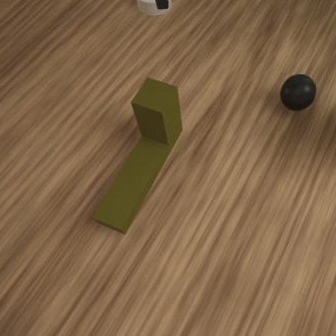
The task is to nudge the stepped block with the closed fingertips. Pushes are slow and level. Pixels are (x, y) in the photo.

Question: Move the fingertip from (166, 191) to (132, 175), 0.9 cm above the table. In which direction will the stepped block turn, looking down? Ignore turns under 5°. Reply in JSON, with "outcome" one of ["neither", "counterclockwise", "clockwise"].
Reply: {"outcome": "clockwise"}
